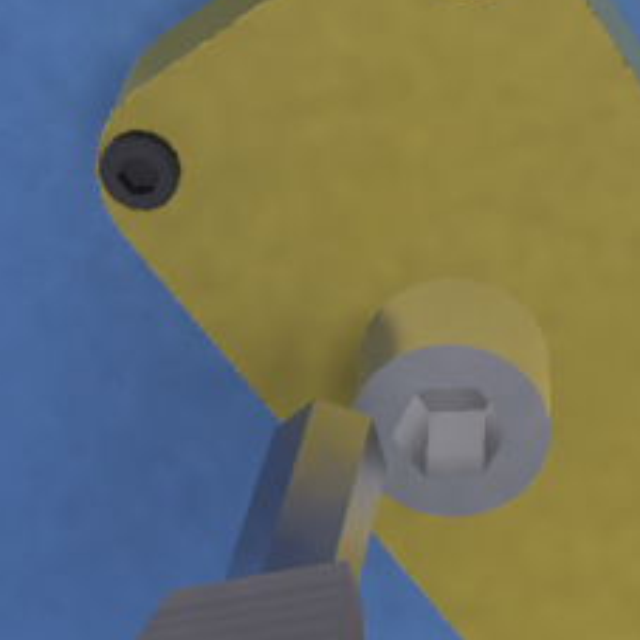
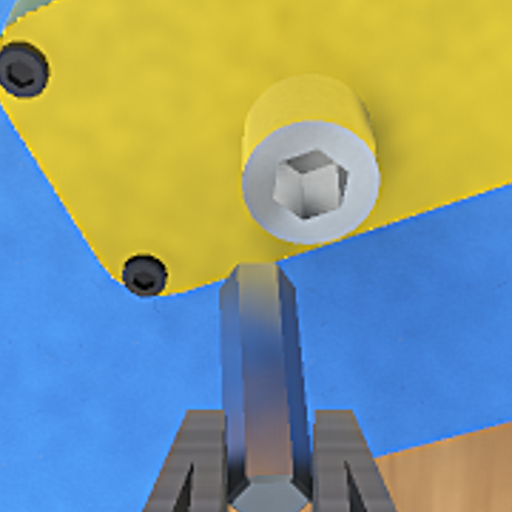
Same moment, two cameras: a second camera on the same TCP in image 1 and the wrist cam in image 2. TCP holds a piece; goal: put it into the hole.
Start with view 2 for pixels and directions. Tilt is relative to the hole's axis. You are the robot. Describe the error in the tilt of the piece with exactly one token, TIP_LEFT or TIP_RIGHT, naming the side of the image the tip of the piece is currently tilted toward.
TIP_LEFT
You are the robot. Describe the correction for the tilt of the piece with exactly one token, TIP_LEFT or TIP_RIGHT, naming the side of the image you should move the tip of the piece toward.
TIP_RIGHT
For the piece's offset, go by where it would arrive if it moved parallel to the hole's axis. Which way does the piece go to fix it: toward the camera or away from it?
Toward the camera, 8 mm.
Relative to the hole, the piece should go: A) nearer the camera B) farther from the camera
A
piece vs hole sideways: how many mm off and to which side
7 mm, left
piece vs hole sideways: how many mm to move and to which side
7 mm, right
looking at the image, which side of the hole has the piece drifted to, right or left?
left
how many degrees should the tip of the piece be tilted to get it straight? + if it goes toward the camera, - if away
-6°
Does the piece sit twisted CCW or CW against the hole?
It sits twisted 22° CW.
